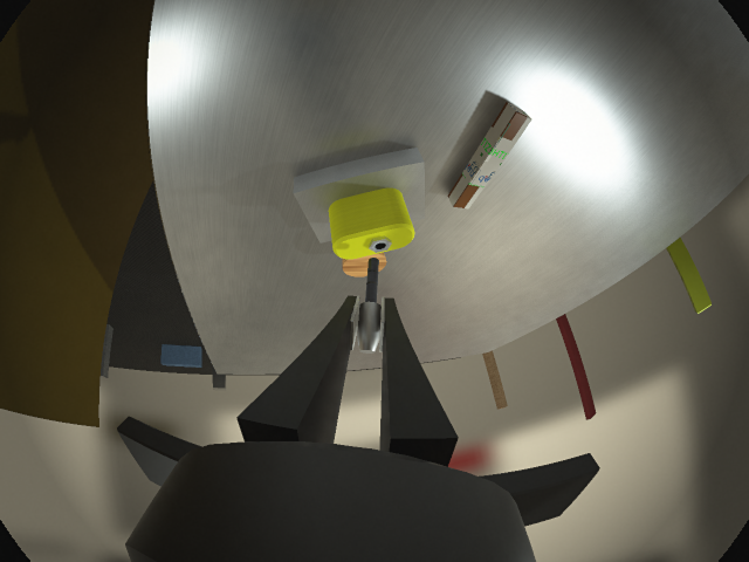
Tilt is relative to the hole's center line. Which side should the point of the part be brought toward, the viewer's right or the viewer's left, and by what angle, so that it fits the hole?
The viewer's left, 14°
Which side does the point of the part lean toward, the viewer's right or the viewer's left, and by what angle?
The viewer's right, 14°
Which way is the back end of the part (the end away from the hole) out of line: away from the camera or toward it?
Toward it
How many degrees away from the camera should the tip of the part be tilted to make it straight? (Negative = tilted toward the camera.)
-2°
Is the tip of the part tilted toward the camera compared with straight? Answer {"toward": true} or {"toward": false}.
{"toward": false}
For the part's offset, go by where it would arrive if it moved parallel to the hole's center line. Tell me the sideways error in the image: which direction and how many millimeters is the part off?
Left, 5.6 mm
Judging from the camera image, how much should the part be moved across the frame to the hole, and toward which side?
5.6 mm toward the right
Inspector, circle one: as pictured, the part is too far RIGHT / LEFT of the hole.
Left
